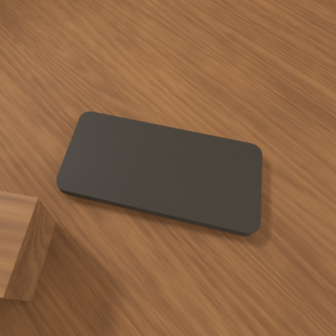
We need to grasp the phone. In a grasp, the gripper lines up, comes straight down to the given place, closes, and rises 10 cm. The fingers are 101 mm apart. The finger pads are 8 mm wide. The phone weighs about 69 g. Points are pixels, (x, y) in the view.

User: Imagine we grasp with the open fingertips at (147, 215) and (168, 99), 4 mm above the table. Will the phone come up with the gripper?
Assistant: Yes.
